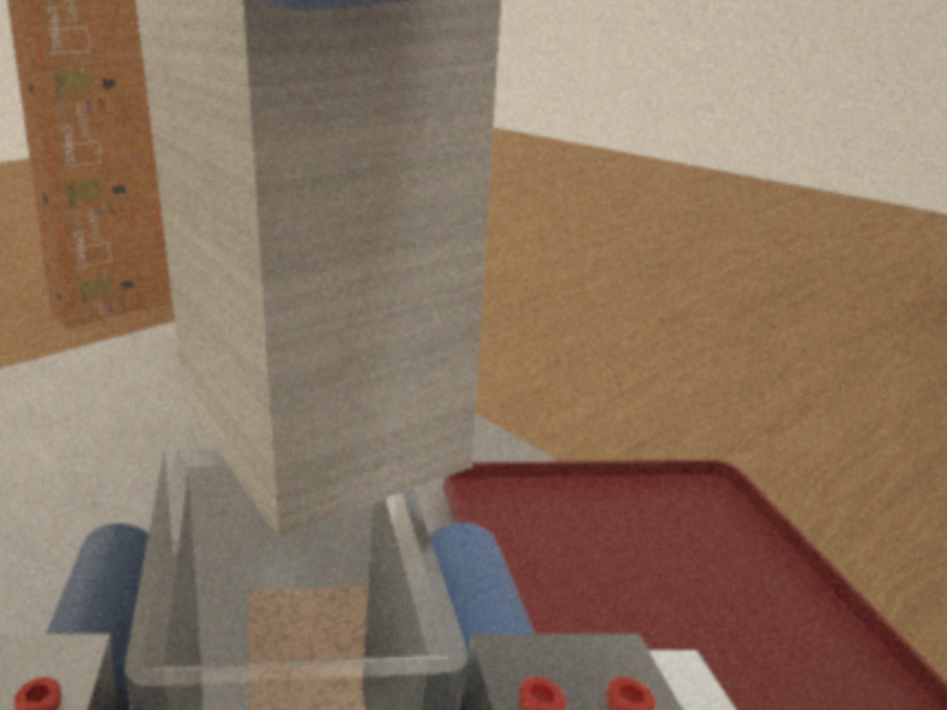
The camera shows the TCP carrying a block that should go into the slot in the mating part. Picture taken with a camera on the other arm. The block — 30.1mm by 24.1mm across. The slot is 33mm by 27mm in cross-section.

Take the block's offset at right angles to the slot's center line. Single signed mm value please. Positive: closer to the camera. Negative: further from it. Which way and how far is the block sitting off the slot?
-6.6
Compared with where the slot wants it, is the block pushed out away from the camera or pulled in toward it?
Pushed out
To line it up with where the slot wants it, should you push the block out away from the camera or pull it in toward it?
Pull in
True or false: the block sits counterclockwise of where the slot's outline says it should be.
True.
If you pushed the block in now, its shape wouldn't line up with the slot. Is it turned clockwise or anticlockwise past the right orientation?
It's turned anticlockwise past it.
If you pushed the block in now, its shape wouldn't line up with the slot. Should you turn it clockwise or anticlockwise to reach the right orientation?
Turn it clockwise.
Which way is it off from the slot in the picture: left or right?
Right
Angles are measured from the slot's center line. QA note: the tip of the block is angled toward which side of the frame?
Right
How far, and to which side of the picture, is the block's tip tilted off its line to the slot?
3° to the right
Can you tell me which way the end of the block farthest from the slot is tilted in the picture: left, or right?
Left
